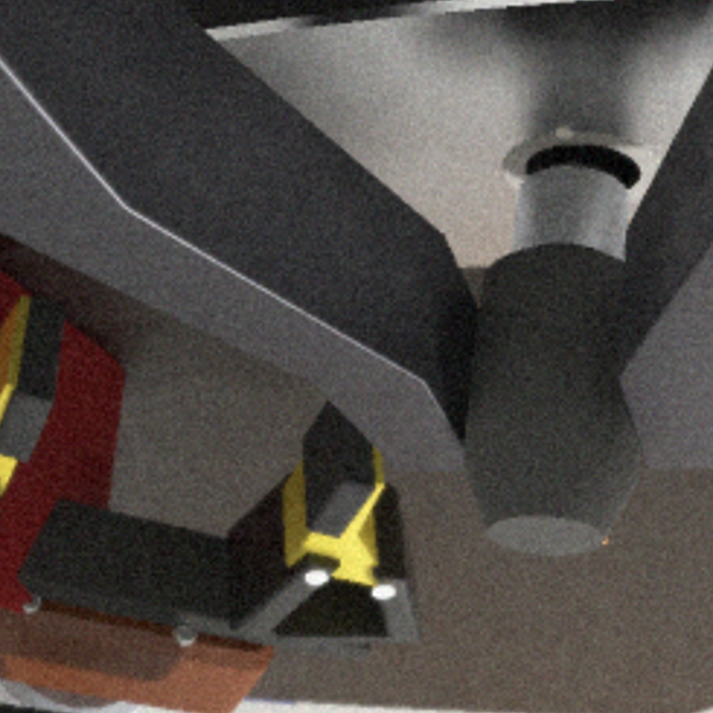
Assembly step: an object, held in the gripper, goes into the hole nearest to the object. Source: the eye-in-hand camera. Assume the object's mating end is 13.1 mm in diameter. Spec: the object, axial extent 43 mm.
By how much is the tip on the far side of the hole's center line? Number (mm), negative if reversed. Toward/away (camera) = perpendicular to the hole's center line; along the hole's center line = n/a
-0.1
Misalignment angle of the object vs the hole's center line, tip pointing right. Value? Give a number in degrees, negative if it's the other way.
+1
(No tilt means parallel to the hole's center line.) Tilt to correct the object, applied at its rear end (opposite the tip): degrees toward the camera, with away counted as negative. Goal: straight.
-6°
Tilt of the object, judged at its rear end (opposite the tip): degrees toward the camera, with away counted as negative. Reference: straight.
6°
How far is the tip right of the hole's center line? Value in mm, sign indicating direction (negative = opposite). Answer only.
-0.8
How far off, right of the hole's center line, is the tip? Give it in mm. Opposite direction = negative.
-0.8
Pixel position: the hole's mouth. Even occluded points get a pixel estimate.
(583, 171)
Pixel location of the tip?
(575, 184)
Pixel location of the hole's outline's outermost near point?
(585, 143)
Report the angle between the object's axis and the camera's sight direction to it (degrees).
56°
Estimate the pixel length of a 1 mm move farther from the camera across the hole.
4.0
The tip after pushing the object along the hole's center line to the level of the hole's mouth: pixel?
(576, 170)
